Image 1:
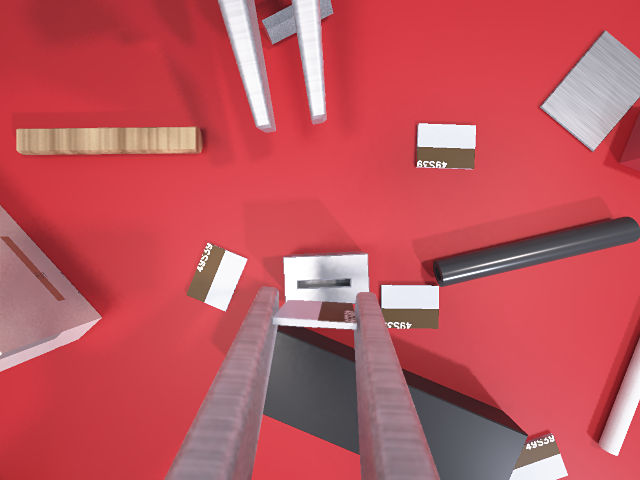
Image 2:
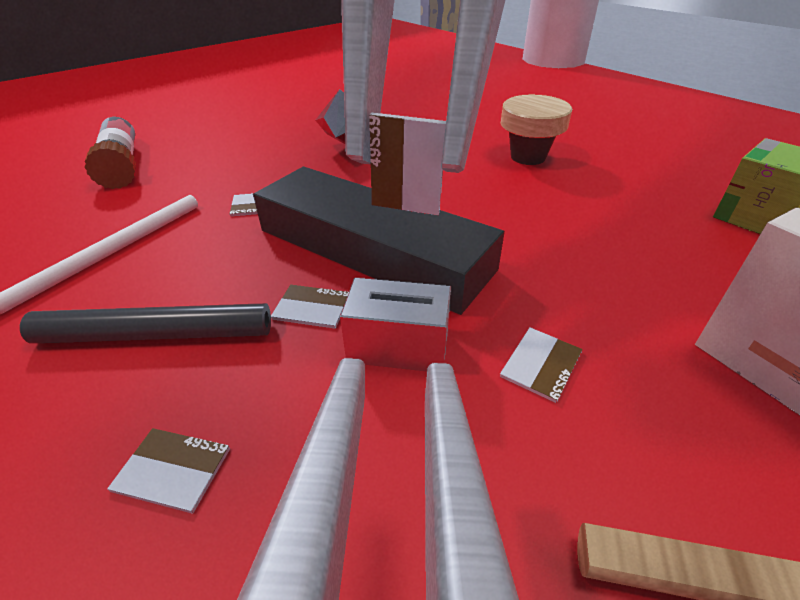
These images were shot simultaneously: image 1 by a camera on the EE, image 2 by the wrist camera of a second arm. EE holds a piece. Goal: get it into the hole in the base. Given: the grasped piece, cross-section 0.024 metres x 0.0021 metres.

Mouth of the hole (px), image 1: (324, 283)
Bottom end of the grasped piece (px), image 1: (319, 303)
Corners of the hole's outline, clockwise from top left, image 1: (298, 281), (350, 279), (350, 286), (298, 288)
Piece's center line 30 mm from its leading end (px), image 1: (314, 322)
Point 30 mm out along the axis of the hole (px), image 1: (324, 293)
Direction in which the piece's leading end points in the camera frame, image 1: [0.05, 0.01, 1.00]
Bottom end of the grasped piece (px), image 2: (405, 209)
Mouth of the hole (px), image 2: (401, 297)
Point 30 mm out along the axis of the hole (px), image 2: (400, 235)
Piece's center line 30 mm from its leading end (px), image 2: (407, 124)
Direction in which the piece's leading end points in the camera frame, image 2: [-0.02, 0.74, 0.67]
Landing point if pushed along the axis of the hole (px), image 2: (406, 294)
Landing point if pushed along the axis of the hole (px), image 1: (320, 288)

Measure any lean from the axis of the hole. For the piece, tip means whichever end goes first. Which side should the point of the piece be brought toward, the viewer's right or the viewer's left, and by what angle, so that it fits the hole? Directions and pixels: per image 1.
The viewer's left, 2°

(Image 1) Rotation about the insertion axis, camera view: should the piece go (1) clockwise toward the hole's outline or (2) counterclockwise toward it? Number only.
2

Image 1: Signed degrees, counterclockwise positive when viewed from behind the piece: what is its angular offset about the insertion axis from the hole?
-5

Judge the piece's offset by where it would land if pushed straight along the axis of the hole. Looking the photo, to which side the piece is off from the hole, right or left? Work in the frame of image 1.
Left

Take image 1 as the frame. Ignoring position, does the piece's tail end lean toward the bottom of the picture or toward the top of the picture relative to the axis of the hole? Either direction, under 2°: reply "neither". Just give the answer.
neither

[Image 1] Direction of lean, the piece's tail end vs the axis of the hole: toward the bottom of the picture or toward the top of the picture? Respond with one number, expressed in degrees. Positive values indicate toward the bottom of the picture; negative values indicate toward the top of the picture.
-1

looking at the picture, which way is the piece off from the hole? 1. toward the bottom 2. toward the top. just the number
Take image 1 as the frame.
1

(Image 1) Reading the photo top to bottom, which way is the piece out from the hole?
Toward the bottom
